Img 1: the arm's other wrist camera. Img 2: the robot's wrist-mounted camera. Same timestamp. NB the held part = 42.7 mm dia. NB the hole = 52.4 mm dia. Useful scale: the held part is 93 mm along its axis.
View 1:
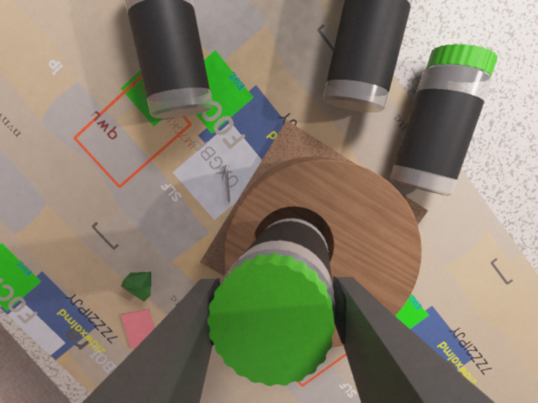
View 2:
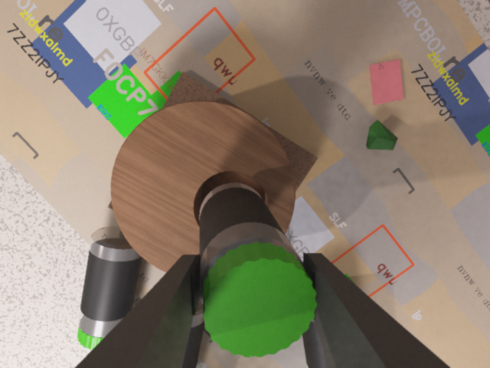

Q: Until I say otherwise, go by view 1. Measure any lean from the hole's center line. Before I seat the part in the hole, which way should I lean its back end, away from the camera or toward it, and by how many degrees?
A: Away from the camera, by 7 degrees.
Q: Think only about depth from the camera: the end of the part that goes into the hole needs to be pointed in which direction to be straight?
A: Toward the camera
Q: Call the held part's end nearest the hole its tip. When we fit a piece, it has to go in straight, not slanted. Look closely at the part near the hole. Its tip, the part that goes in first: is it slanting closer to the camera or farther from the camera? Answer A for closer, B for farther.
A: B
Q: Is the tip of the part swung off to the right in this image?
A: Yes.
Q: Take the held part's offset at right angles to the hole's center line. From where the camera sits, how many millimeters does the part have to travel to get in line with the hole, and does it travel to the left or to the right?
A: 2 mm, to the right
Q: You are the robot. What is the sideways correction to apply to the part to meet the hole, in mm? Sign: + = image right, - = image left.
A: +2 mm
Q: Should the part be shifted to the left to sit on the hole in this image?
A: No
